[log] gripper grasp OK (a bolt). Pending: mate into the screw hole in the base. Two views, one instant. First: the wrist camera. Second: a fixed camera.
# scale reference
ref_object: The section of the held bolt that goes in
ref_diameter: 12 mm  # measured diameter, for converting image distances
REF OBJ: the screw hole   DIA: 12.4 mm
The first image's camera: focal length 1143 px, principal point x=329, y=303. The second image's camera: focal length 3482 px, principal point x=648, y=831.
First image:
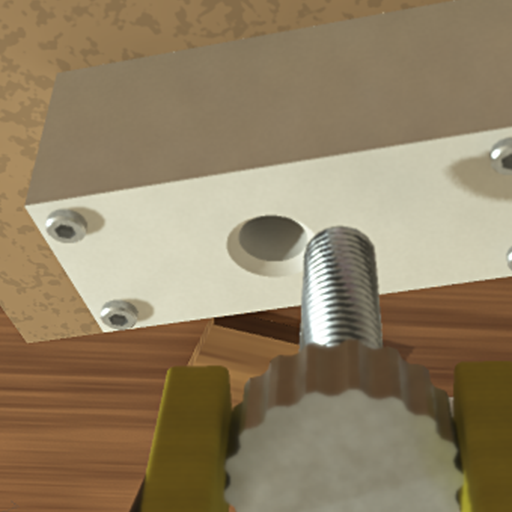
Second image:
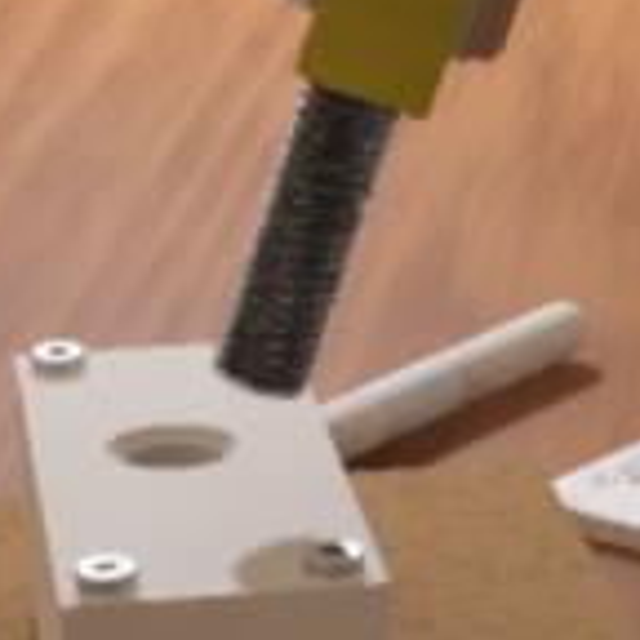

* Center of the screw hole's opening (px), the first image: x=272, y=247
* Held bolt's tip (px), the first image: x=339, y=256
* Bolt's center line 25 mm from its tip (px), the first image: x=341, y=341
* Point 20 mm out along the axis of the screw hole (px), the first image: x=267, y=337
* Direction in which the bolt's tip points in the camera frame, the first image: [0.00, -0.52, 0.85]
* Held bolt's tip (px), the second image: x=257, y=378
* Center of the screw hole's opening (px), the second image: x=172, y=446
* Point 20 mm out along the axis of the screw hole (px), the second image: x=163, y=287
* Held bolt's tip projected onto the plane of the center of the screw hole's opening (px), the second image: x=261, y=481
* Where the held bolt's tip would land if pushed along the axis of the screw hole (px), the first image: x=340, y=199

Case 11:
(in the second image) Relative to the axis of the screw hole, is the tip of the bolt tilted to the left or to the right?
Left

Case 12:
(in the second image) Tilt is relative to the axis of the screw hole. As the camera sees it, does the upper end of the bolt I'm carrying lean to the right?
Yes

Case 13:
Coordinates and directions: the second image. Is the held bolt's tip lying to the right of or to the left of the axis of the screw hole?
Right

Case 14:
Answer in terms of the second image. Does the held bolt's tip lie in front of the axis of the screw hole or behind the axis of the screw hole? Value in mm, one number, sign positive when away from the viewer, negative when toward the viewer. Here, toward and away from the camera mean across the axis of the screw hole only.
-13.4

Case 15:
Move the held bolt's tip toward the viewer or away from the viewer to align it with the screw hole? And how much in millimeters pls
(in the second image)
13.4 mm away

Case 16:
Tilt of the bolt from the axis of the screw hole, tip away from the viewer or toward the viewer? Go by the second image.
Away

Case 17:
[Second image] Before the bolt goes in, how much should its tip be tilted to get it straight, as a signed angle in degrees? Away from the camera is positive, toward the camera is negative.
-3°
